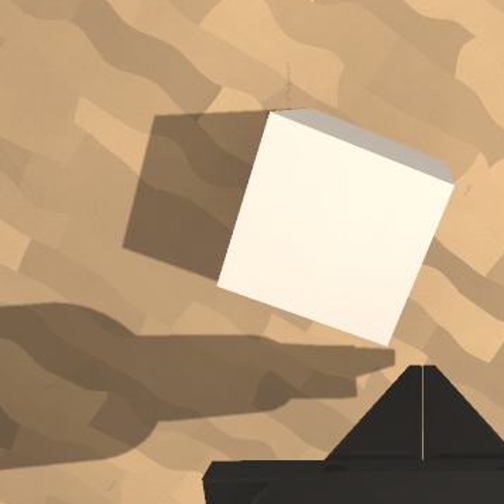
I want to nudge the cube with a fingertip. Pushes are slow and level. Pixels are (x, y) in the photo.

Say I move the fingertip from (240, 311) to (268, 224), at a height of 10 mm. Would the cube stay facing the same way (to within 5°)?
No
